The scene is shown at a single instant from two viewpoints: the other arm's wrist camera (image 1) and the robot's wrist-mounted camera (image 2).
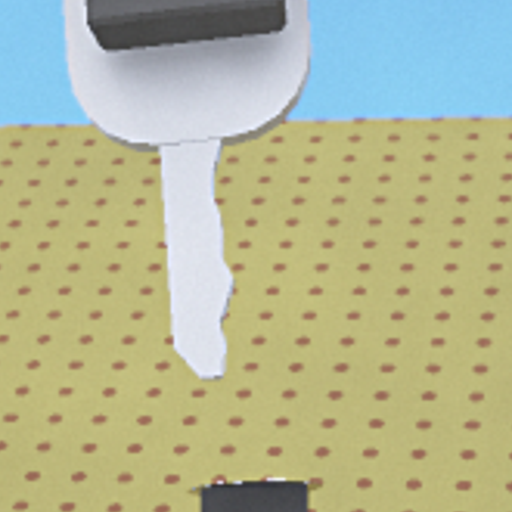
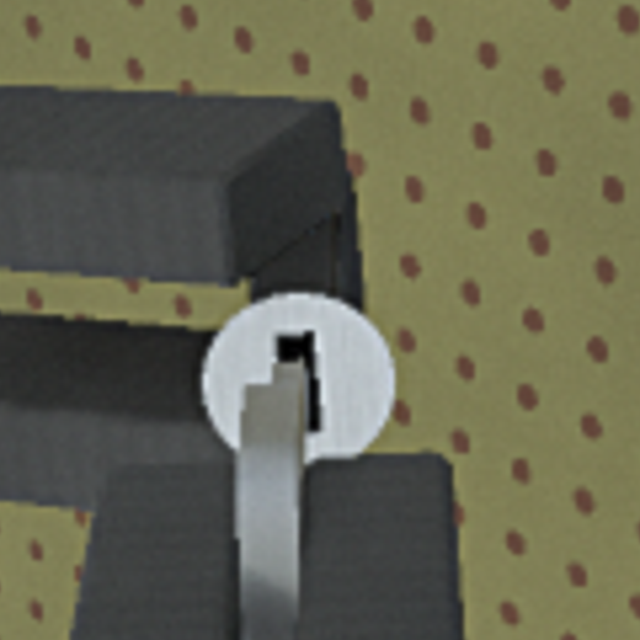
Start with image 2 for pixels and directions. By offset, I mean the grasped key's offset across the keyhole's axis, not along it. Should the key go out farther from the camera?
Yes
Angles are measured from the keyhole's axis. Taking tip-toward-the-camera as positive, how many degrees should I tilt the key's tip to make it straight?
2 degrees
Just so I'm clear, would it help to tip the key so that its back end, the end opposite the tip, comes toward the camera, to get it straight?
No
